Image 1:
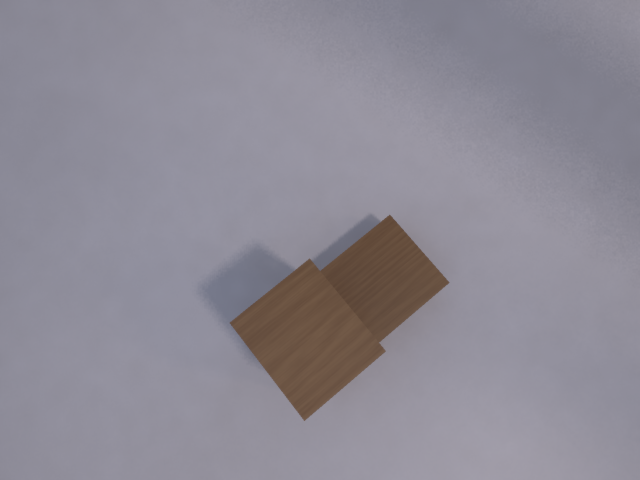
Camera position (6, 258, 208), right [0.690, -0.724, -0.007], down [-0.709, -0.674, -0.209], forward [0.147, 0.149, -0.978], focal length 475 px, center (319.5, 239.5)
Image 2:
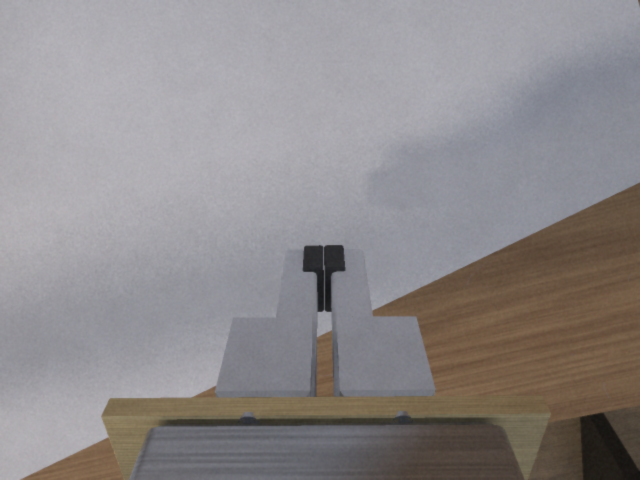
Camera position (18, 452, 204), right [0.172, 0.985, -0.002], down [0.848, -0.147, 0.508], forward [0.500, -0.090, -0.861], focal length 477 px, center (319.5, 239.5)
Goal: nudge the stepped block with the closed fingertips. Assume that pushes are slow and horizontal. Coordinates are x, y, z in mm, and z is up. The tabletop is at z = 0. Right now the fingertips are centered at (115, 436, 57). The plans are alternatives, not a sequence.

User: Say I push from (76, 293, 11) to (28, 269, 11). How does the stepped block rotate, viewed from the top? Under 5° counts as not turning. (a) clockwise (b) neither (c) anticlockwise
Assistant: a

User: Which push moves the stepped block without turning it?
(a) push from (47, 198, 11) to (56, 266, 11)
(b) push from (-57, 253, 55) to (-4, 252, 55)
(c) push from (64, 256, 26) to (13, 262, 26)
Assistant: (c)
